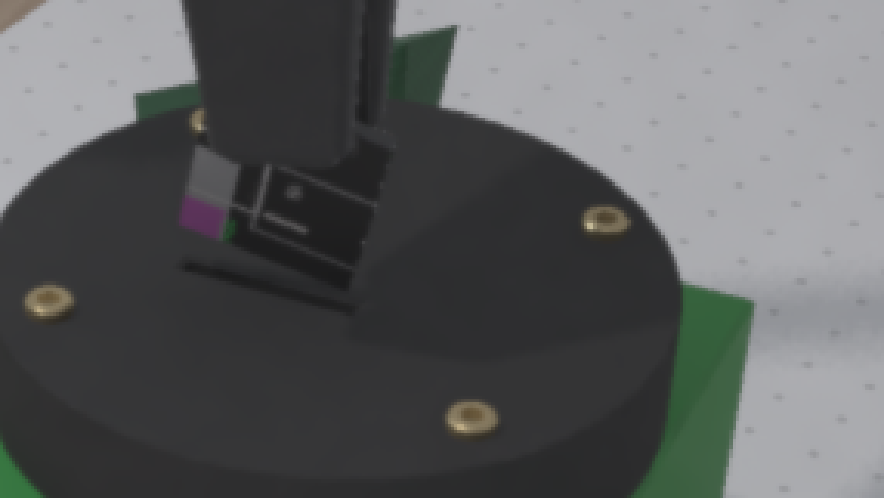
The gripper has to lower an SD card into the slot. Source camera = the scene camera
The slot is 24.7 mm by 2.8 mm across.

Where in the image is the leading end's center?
[265, 252]
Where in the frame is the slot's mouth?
[269, 284]
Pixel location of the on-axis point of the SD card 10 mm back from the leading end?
[277, 209]
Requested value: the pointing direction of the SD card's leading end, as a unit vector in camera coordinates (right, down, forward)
[-0.16, 0.37, 0.92]
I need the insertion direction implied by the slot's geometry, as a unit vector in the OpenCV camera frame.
[-0.03, 0.72, 0.69]
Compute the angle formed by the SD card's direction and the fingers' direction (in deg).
39.5
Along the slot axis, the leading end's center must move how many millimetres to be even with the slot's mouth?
4.2 mm
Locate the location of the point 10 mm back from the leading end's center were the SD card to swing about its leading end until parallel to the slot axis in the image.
[267, 186]
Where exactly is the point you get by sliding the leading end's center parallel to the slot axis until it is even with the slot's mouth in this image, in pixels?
[264, 280]
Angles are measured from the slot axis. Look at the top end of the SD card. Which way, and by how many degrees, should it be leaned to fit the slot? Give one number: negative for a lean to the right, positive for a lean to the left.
+7.7°
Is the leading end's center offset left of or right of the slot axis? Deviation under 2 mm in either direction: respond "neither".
neither
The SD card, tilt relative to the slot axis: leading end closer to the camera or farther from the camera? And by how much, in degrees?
23.9° farther
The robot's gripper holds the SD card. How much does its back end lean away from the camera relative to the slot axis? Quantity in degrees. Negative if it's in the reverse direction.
-23.9
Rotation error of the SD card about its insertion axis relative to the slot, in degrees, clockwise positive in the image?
-5.8
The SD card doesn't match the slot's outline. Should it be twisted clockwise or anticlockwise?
clockwise
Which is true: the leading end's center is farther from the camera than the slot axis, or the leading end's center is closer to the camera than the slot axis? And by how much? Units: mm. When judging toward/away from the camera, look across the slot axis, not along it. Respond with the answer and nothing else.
1.0 mm farther
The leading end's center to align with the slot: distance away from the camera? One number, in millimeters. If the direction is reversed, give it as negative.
-1.0
